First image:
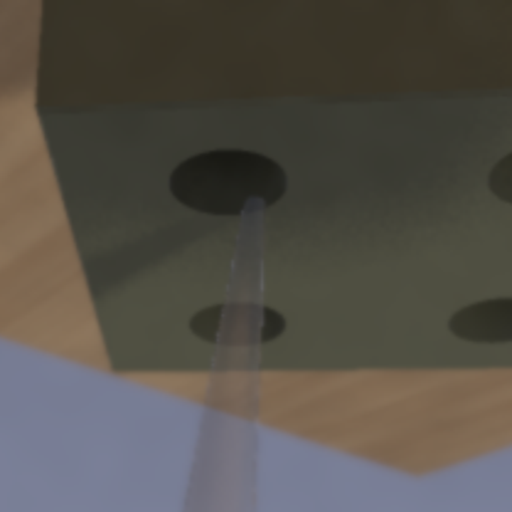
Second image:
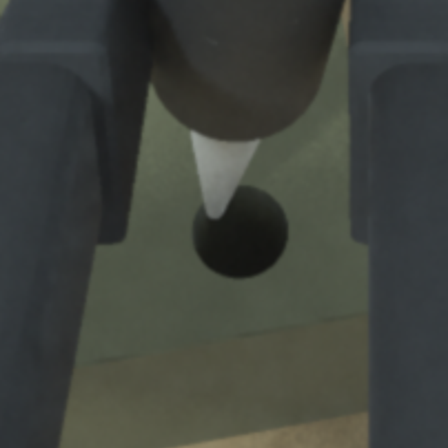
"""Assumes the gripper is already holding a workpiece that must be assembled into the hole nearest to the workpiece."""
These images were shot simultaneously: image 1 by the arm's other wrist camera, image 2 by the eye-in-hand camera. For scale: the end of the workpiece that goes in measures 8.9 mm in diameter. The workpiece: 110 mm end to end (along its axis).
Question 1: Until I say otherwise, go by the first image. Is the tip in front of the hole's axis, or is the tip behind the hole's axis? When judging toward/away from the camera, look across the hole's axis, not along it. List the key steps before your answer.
The first image: tip at (255, 203), hole at (228, 183)
The second image: tip at (214, 210), hole at (240, 231)
Let g be the gap along the axis, d the offset away from the first image's camera, and s the offset to the right in the first image
s ≈ 2.3 mm
In the first image it looks 1.5 mm out along the axis: 0.85 g + 0.53 d - 0.01 s = 1.5
In the second image it looks 2.6 mm out along the axis: 0.26 g + 0.97 d + 0.05 s = 2.6
Solving: g = 0.2 mm, d = 2.5 mm
Final answer: behind

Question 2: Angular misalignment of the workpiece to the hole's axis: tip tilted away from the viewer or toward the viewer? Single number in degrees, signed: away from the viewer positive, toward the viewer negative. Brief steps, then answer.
Tip at (255, 203)
20 mm back along its center line: (230, 417)
If it were straight, that would be at (250, 424)
The difference has a component of 5.3 px toward the viewer
At about 4.75 px/mm, that's 5.3 / 4.75 = 1.1 mm
Its rear end leans asin(1.1 / 20) = 3° that way, so its tip points away from the viewer
Final answer: +3

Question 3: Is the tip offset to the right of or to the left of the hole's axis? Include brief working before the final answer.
Tip at (255, 203), hole at (228, 183)
Gap along the axis ≈ 0.2 mm
Pushed straight in, it lands at (255, 200)
Its miss has a component of 27.5 px to the right
Scale that way ≈ 11.96 px/mm
Offset = 27.5 / 11.96 = 2.3 mm
Final answer: right

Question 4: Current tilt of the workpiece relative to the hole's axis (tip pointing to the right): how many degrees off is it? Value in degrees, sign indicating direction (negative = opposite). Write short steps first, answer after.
Tip at (255, 203)
20 mm back along its center line: (230, 417)
If it were straight, that would be at (250, 424)
The difference has a component of 20.4 px to the left
At about 12.46 px/mm, that's 20.4 / 12.46 = 1.6 mm
Its rear end leans asin(1.6 / 20) = 5° that way, so its tip points to the right
Final answer: +5
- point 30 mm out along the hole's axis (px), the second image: (225, 144)
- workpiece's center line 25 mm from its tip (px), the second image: (223, 148)
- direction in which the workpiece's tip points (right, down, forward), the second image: [-0.11, 0.35, 0.93]
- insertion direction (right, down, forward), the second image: [-0.02, 0.39, 0.92]
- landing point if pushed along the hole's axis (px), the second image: (214, 210)

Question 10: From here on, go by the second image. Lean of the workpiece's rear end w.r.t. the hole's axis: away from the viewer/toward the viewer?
toward

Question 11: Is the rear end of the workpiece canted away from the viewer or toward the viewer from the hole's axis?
toward
